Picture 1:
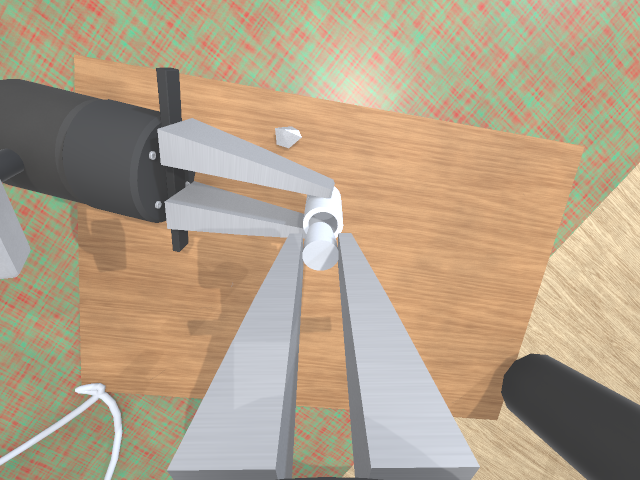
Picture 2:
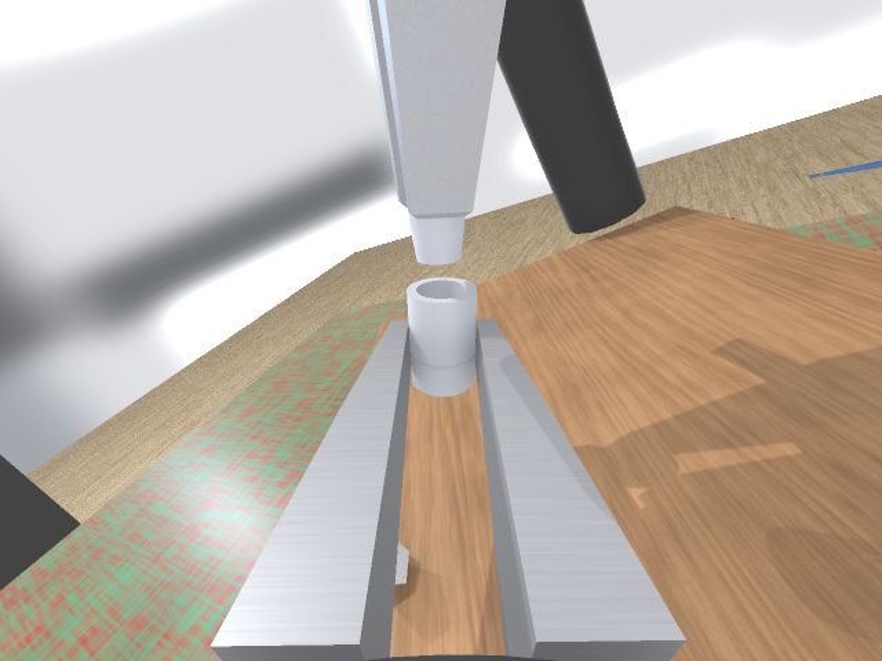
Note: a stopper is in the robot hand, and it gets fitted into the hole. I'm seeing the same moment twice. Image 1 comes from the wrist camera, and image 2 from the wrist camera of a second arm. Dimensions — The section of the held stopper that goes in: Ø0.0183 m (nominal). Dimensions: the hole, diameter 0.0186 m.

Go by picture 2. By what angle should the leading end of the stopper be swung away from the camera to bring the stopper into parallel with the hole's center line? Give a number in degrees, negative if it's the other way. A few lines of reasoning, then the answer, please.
Leading end at [438, 259]
10 mm back along its center line: [437, 229]
If it were straight, that would be at [438, 230]
The difference has a component of 0.3 px away from the camera
At about 0.68 px/mm, that's 0.3 / 0.68 = 0.4 mm
Its rear end leans asin(0.4 / 10) = 2° that way, so its leading end points toward the camera
Answer: 2
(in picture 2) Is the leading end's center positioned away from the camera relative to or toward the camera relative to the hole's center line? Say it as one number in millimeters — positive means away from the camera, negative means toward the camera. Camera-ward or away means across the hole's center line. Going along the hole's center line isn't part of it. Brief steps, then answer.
Picture 2: leading end at [438, 259], hole at [441, 289]
Picture 1: leading end at [319, 233], hole at [323, 225]
Let g be the gap along the axis, d the offset away from picture 2's camera, and s the offset to the right in picture 2
s ≈ -0.9 mm
In picture 2 it looks 10.3 mm out along the axis: 0.93 g + 0.36 d = 10.3
In picture 1 it looks -1.7 mm across the axis (right is positive): 0.98 d - 0.17 s = -1.7
Solving: g = 11.8 mm, d = -1.9 mm
Answer: -1.9
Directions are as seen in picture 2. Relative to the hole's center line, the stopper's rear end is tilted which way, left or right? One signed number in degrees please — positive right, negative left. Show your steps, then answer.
Leading end at [438, 259]
10 mm back along its center line: [437, 229]
If it were straight, that would be at [438, 230]
The difference has a component of 0.8 px left
At about 2.99 px/mm, that's 0.8 / 2.99 = 0.3 mm
Its rear end leans asin(0.3 / 10) = 2° that way, so its leading end points right
Answer: -2
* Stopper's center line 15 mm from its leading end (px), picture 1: [320, 246]
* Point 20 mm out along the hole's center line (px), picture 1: [322, 242]
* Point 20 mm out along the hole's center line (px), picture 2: [440, 233]
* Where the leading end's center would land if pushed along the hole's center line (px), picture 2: [439, 290]
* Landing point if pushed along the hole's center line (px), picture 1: [320, 223]
